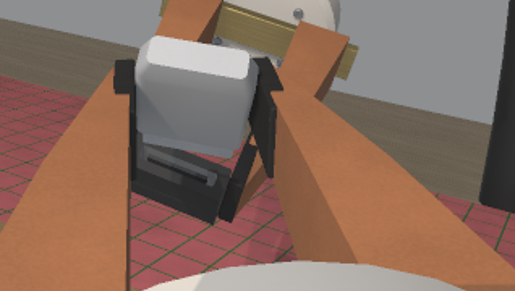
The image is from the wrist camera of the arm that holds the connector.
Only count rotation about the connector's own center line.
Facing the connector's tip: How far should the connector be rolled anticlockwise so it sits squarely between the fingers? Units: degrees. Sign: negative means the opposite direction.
-13

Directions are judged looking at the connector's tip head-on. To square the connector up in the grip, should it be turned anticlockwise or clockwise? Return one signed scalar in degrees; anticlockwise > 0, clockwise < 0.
-13

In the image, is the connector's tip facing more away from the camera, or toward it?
Away
